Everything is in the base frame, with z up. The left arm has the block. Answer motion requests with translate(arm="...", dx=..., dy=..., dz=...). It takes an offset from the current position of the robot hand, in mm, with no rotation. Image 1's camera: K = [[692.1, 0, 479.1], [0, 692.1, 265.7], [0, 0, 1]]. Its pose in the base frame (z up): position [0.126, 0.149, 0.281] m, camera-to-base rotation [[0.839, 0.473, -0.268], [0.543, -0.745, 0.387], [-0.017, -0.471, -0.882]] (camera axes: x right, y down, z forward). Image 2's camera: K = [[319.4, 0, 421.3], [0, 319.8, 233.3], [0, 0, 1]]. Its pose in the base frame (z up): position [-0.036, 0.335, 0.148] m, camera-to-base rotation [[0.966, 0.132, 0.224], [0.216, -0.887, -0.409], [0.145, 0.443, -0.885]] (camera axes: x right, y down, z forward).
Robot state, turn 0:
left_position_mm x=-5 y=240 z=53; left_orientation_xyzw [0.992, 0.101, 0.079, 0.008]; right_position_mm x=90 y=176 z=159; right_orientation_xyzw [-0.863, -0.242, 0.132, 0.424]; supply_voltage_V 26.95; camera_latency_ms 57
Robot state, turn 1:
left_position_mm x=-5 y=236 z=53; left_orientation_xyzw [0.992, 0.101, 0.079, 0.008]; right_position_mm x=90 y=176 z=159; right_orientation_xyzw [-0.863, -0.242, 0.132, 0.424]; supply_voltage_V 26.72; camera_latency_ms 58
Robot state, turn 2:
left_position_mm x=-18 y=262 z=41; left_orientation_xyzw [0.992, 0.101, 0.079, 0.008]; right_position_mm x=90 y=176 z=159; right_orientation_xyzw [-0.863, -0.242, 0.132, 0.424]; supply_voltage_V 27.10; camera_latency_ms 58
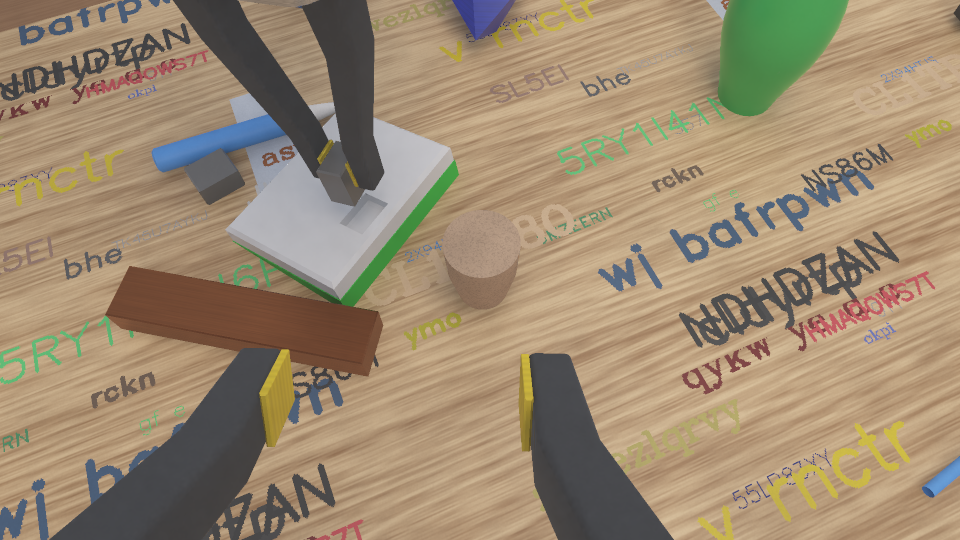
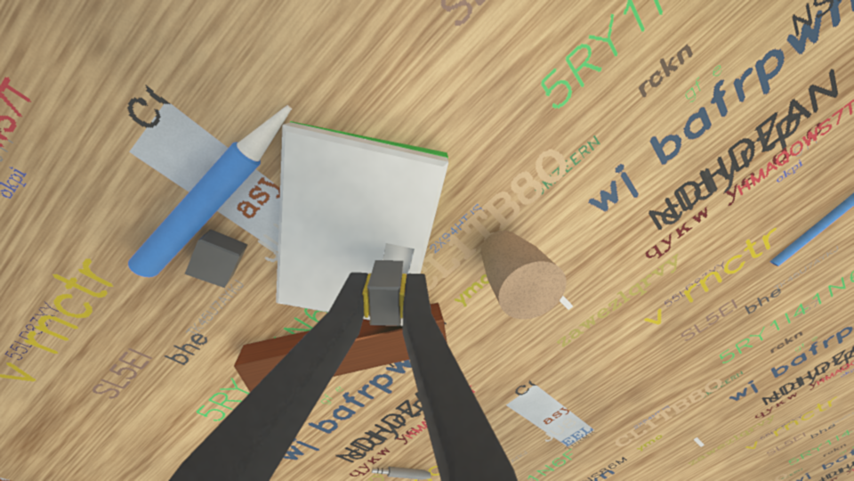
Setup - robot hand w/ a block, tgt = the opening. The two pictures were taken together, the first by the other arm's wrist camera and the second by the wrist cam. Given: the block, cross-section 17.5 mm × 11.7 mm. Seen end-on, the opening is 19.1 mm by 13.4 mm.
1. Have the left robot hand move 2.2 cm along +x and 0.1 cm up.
translate(arm="left", dx=22, dy=0, dz=1)
